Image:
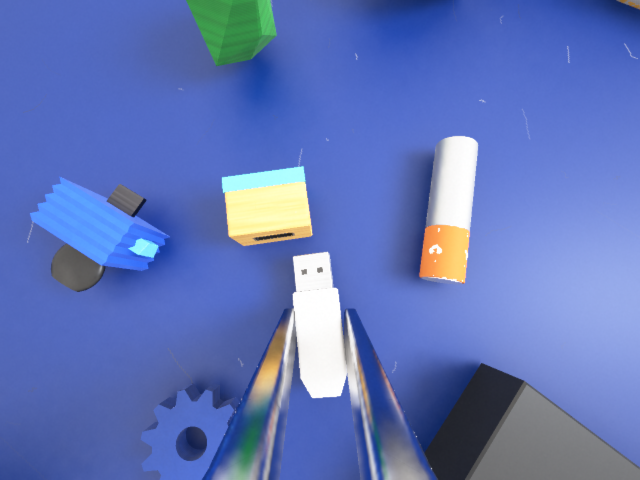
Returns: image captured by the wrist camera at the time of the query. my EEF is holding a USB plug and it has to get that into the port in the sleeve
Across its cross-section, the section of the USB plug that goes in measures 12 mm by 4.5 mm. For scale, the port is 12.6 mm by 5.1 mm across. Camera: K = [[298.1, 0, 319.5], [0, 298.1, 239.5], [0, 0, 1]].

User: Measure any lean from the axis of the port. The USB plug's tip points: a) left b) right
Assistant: b

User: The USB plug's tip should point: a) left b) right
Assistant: a

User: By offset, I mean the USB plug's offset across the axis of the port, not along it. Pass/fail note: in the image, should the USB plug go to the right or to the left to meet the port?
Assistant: To the left
